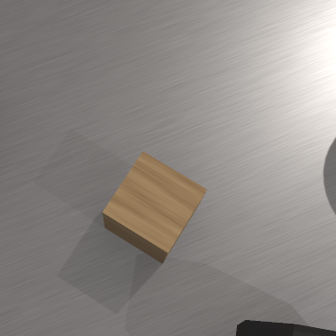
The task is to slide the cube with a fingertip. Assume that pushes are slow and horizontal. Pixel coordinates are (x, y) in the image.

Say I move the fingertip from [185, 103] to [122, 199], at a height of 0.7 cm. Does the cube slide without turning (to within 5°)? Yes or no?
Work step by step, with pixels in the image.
In the image, it goes mostly down.
The center of mass is at [153, 209]. Projected to the push's height, it's at [151, 214].
The push's line passes left of the center of mass.
Pushing down, left of the center of mass, turns it counterclockwise.
Answer: No
